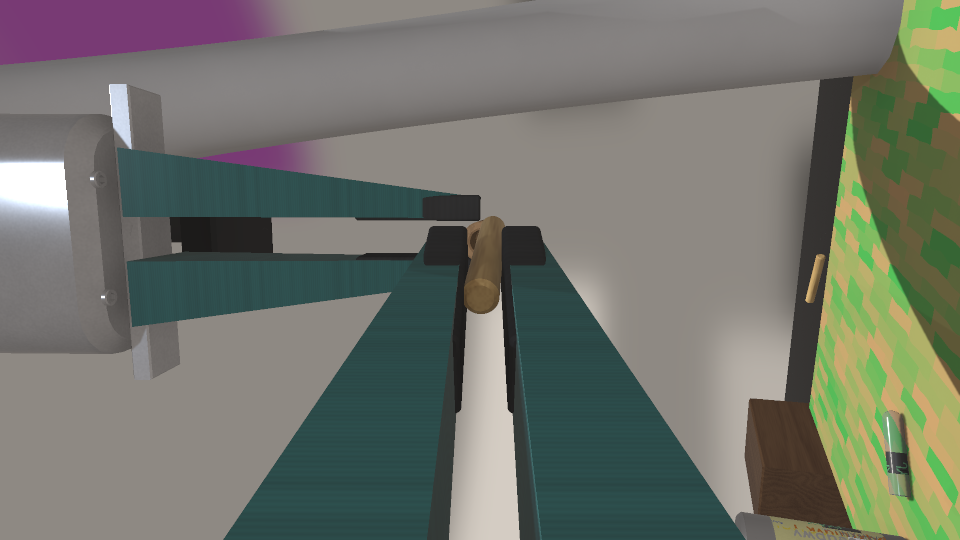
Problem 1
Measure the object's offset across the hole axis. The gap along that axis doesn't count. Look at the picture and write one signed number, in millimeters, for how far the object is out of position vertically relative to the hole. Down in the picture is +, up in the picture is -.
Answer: -4.8 mm
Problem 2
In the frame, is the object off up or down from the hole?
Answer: up
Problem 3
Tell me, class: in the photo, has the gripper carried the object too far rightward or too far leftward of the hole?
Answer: It has carried it too far rightward.
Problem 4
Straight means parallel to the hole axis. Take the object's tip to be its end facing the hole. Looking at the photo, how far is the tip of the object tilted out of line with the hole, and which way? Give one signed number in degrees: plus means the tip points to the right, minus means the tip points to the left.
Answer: -3°
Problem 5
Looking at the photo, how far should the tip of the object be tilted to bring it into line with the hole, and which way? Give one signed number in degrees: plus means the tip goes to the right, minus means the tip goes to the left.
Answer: 3°
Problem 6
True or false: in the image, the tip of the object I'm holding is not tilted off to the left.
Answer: False
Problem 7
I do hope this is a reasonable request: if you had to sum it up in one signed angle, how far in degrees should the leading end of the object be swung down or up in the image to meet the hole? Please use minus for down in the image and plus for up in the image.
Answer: -10°
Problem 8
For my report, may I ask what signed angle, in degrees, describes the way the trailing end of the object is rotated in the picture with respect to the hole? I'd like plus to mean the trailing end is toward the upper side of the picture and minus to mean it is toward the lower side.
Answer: -10°
